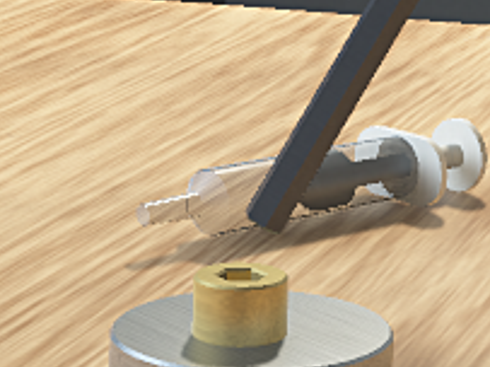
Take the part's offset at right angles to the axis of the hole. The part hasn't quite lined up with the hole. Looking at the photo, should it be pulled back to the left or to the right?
It should be pulled back to the left.

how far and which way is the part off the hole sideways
2.5 mm right

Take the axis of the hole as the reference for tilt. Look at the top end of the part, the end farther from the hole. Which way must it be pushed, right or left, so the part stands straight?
Left

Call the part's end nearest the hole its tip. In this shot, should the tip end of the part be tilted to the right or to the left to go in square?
It should be tilted to the right.
